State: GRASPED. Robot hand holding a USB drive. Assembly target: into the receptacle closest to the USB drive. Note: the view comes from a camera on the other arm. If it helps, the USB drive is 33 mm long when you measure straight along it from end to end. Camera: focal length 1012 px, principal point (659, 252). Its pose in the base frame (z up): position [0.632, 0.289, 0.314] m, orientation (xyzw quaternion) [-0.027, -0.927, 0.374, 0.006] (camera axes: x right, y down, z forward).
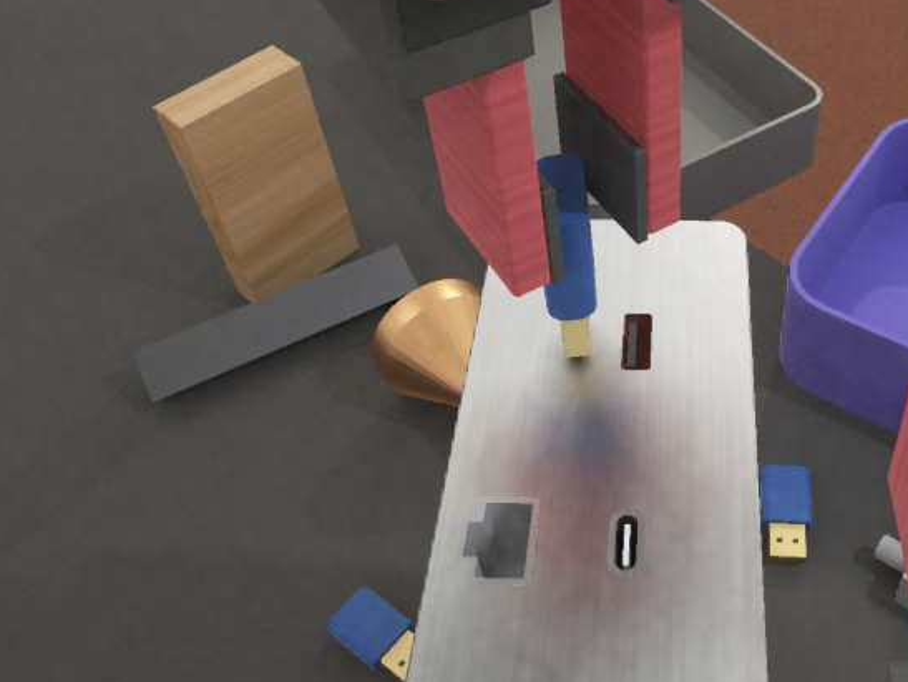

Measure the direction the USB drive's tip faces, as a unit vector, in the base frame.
[-0.02, 0.02, -1.00]
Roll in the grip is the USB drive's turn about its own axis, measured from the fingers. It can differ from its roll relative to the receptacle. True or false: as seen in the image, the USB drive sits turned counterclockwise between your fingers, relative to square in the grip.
False
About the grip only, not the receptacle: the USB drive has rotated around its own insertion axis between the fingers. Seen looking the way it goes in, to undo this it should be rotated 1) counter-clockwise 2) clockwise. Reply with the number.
1
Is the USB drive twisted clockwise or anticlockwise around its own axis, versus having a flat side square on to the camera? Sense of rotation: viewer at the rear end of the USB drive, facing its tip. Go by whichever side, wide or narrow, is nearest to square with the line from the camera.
clockwise
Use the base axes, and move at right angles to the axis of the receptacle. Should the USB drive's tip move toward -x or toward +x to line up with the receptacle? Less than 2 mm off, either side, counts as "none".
-x
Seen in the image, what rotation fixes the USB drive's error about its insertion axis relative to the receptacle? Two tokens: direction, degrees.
clockwise 7
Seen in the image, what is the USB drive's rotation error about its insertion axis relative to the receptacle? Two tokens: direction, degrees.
anticlockwise 7
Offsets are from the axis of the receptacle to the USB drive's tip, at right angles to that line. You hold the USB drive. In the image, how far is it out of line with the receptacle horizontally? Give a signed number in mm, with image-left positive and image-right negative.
+10.4 mm
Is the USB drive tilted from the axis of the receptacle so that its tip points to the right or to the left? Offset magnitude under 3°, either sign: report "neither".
neither
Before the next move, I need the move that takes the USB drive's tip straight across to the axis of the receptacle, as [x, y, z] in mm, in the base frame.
[-10.5, 1.8, 0.0]
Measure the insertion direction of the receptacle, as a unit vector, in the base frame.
[0.00, 0.00, -1.00]
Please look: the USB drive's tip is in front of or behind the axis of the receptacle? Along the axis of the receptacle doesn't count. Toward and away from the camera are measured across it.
behind
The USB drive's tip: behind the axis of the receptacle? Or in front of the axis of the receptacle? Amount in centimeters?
behind, 0.21 cm
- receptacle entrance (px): (637, 341)
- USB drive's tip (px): (577, 330)
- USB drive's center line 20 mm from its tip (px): (566, 250)
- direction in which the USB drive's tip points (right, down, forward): [0.03, 0.71, 0.71]
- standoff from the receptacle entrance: 0.15 cm
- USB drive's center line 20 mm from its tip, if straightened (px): (568, 252)
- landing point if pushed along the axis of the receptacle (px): (577, 336)
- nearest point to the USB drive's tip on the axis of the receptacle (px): (636, 335)
